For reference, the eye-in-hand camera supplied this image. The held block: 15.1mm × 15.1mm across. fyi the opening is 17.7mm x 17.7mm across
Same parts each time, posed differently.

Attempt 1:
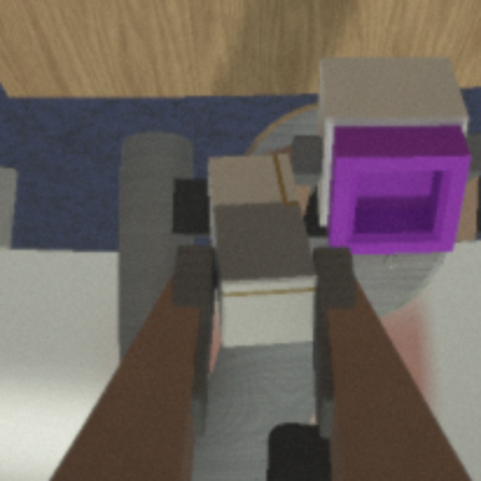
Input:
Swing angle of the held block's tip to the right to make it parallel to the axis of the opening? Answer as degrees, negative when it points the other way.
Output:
7
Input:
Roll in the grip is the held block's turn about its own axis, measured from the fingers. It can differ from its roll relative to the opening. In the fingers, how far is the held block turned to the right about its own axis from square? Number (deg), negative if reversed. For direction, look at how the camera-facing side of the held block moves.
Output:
0
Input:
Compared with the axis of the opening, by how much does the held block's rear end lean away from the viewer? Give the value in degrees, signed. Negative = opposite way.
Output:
-4
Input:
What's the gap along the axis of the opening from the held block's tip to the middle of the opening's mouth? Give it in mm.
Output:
6.8 mm

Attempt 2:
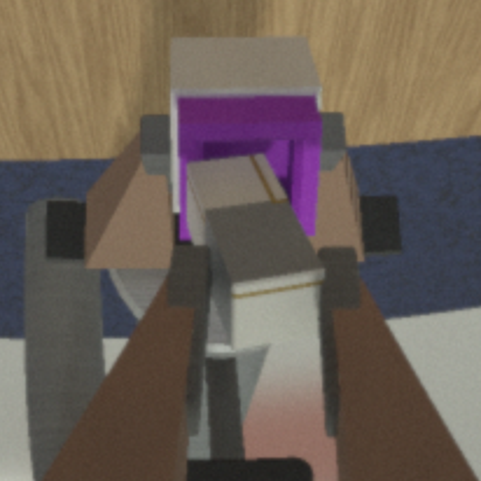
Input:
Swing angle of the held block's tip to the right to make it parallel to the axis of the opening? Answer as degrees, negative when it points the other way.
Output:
11
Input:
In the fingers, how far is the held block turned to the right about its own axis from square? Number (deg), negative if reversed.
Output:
1
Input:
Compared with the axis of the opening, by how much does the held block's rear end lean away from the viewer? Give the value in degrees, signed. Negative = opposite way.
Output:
2
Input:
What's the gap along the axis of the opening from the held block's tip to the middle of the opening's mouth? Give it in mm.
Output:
2.1 mm
